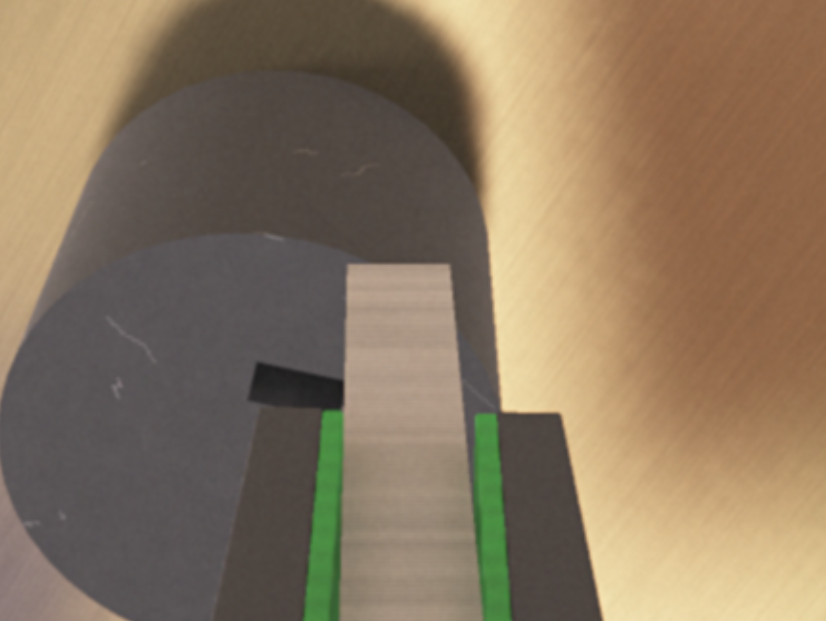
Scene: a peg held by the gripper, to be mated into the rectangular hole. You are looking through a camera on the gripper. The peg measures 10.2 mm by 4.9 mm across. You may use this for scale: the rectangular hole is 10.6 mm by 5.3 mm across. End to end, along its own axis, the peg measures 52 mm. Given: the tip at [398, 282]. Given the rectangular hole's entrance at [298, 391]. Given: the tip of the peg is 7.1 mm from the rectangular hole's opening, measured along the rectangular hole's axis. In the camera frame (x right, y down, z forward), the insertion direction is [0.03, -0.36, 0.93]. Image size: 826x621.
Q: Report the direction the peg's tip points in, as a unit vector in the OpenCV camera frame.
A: [0.00, -0.34, 0.94]
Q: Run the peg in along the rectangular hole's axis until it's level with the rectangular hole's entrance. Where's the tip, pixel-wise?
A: [399, 245]
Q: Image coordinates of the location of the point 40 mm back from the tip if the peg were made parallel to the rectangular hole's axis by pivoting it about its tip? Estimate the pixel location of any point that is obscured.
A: [391, 567]
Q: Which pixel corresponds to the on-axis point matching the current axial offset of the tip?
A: [294, 432]
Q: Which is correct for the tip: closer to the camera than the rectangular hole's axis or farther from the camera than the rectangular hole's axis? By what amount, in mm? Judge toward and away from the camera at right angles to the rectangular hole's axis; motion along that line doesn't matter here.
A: closer, 19 mm
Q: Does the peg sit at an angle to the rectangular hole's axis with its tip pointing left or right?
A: left
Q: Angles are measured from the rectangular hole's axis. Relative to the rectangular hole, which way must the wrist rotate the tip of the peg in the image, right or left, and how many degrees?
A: Right, 2 degrees
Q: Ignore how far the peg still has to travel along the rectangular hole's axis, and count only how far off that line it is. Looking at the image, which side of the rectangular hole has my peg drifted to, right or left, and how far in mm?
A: Right, 10 mm
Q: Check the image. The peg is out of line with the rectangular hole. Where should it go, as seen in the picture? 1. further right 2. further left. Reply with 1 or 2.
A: 2
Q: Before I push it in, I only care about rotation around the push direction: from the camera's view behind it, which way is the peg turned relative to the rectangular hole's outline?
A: Counterclockwise
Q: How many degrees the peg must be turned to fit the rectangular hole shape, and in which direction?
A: 13° clockwise
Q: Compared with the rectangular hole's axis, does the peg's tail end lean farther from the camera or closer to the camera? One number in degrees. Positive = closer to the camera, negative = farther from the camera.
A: 1
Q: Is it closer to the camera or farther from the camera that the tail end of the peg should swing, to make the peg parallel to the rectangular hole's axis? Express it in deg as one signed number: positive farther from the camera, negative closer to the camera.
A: 1
